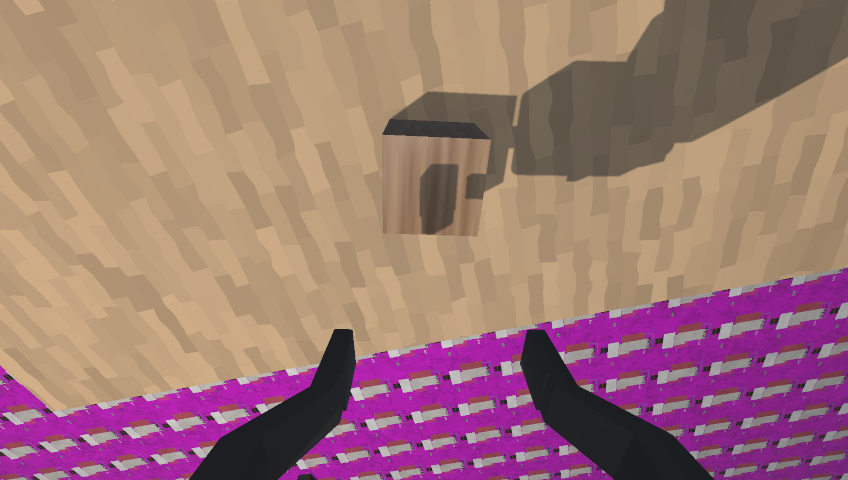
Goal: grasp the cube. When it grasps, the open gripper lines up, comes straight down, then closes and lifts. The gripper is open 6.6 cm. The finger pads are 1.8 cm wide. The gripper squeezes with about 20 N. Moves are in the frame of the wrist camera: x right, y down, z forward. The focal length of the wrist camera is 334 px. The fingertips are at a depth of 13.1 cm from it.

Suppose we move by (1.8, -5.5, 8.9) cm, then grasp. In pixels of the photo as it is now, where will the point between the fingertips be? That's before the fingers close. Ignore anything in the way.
(460, 219)

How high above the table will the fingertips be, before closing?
2.5 cm

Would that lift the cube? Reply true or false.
false
